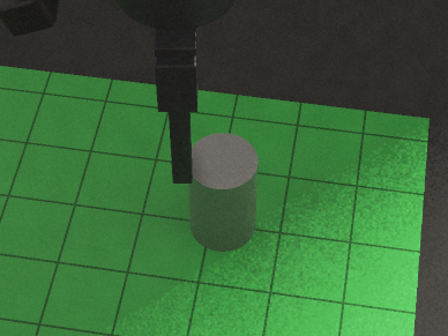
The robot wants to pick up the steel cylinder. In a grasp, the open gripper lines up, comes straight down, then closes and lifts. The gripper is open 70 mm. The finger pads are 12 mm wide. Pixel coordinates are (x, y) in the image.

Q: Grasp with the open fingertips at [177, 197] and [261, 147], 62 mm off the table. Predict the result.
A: It's held firmly, and lifts cleanly.
